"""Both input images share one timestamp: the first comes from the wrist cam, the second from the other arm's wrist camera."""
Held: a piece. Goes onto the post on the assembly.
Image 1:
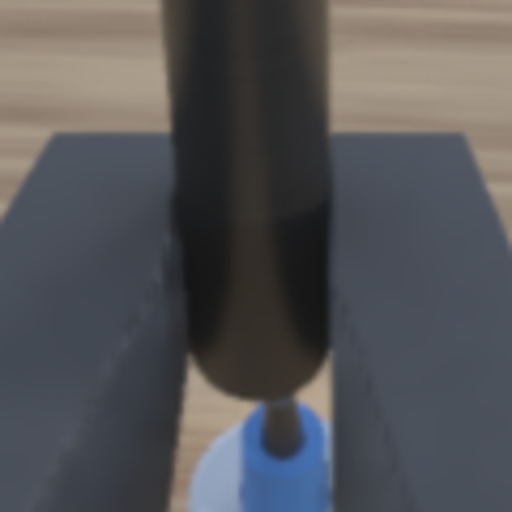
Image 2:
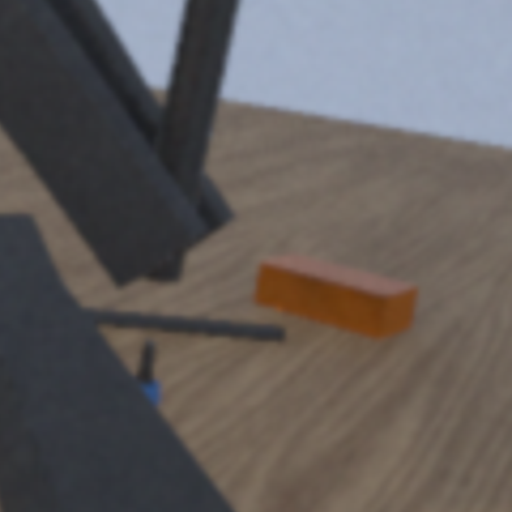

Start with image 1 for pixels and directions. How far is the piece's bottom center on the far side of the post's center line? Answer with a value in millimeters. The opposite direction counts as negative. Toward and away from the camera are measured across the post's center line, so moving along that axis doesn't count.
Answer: -1.2
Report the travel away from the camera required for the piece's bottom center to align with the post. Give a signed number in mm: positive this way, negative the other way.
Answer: 1.2
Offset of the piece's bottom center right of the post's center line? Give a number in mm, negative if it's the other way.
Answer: -1.2
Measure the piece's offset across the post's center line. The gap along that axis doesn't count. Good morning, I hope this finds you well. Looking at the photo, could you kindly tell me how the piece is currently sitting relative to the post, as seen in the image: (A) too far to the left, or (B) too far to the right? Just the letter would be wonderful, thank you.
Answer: A
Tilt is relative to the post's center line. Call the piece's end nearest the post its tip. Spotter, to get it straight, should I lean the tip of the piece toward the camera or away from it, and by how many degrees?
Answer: Away from the camera, 3°
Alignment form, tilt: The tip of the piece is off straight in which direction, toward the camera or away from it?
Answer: The tip is off straight by 3° toward the camera.
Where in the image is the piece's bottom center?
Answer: x=260, y=341
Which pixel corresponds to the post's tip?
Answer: x=281, y=394
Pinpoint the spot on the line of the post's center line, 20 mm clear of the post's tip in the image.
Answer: x=275, y=254
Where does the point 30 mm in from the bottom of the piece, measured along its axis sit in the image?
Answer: x=247, y=68
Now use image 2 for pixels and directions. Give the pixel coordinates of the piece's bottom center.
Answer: x=154, y=276
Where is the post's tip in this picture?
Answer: x=150, y=341
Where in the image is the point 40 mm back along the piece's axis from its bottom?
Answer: x=205, y=36
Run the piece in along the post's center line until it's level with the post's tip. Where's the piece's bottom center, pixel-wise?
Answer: x=145, y=338
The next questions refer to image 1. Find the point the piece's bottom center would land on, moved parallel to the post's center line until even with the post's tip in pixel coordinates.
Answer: x=263, y=412
